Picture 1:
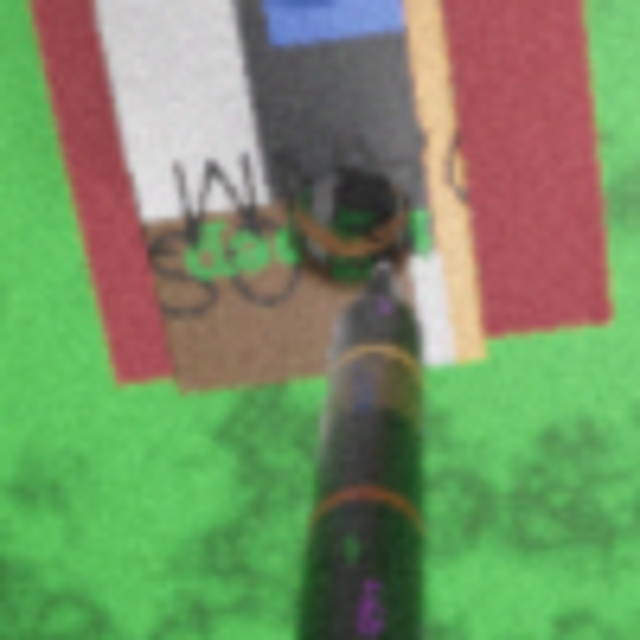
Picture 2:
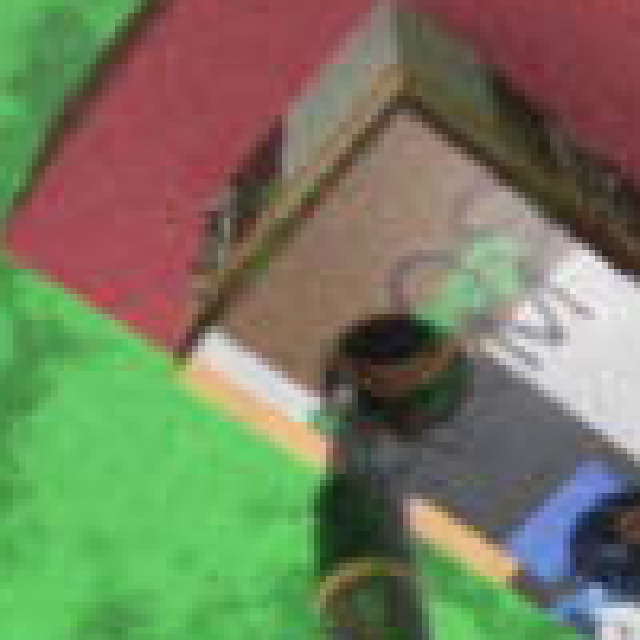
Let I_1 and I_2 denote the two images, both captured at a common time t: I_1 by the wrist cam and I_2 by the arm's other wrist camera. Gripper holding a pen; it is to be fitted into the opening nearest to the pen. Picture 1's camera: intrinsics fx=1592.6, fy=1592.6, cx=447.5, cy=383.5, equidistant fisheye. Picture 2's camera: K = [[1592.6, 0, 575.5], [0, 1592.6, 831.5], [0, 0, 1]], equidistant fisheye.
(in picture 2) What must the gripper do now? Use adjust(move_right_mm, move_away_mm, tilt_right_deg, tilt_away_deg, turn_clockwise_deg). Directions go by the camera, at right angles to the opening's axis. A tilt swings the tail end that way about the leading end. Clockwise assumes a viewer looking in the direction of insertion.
adjust(5.2, 0.0, -3, -2, 0)
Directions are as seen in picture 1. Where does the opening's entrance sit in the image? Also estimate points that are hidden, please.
[349, 232]
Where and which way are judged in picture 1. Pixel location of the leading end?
[384, 264]
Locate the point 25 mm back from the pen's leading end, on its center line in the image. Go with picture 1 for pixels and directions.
[378, 349]
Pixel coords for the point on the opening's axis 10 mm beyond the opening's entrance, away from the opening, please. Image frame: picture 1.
[346, 268]
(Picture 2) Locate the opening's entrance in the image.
[393, 379]
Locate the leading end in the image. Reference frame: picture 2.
[342, 387]
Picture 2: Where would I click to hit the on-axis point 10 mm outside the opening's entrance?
[397, 428]
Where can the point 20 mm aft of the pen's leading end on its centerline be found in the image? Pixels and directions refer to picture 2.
[357, 500]
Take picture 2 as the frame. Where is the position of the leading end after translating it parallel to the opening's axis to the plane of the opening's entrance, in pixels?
[342, 382]
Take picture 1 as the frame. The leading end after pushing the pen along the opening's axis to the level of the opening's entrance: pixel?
[384, 260]
